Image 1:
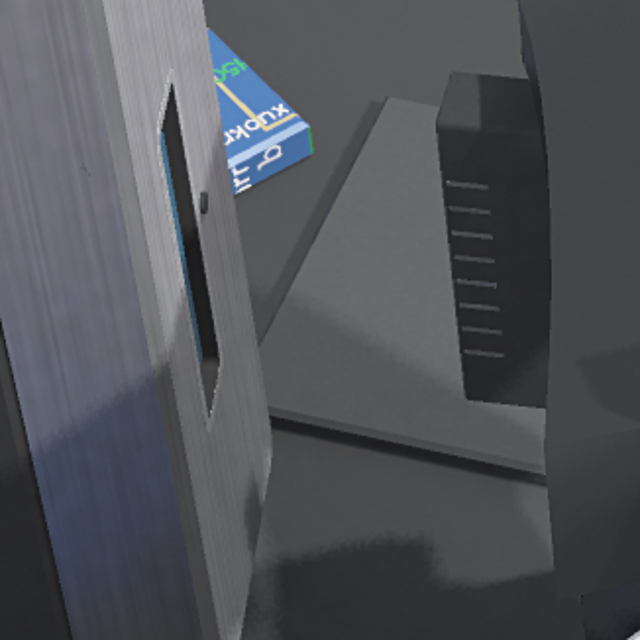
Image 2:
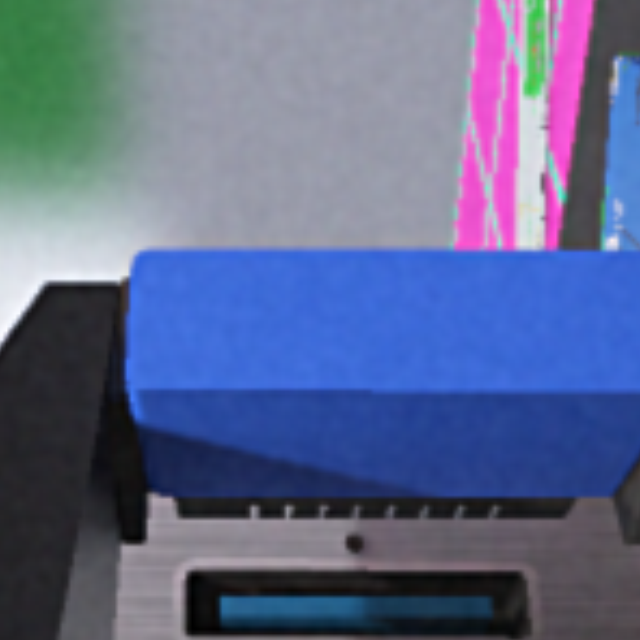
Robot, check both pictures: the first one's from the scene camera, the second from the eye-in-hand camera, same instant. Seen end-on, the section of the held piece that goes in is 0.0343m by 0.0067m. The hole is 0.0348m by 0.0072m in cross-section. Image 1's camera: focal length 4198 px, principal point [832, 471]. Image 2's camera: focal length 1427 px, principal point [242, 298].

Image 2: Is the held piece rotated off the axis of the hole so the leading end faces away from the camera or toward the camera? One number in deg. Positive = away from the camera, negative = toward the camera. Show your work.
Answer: If it were straight, the held piece would be seen about 25° from end-on
It's seen about 19° from end-on
Its tail end leans 25 - 19 = 6° toward the camera, so its leading end points away from the camera
Answer: 6
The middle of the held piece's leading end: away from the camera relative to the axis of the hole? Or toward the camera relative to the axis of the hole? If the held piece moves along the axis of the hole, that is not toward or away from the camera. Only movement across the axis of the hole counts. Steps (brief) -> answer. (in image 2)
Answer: Image 2: leading end at [370, 483], hole at [356, 603]
Image 1: leading end at [458, 240], hole at [190, 255]
Let g be the gap along the axis, d the offset away from image 2's camera, and s the offset to the right in image 2
s ≈ -0.5 mm
In image 2 it looks 10.5 mm out along the axis: 0.35 g + 0.94 d = 10.5
In image 1 it looks 22.6 mm out along the axis: 0.98 g + 0.15 d + 0.11 s = 22.6
Solving: g = 22.7 mm, d = 2.7 mm
Answer: Away
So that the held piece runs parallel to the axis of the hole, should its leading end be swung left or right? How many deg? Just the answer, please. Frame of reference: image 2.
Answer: Right, 1 degree
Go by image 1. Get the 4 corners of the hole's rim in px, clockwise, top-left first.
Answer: [171, 77], [220, 363], [208, 423], [158, 138]
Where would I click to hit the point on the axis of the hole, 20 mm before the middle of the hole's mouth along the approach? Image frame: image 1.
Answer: [424, 262]
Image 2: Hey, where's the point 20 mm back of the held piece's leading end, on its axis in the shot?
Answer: [388, 397]
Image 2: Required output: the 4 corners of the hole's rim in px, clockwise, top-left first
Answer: [185, 569], [525, 570], [533, 639], [183, 637]
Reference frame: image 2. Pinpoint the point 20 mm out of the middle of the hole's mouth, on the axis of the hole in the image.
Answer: [369, 523]
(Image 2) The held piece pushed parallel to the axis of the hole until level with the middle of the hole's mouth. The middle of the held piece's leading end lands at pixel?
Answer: [355, 578]
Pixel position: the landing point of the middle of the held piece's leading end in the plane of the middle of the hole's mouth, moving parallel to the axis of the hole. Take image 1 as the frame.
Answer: [195, 233]
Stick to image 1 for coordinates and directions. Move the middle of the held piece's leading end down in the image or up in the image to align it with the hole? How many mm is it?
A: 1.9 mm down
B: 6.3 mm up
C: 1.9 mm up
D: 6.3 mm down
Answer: A
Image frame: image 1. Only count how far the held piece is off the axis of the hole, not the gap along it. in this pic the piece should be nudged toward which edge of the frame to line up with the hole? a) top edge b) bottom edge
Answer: b
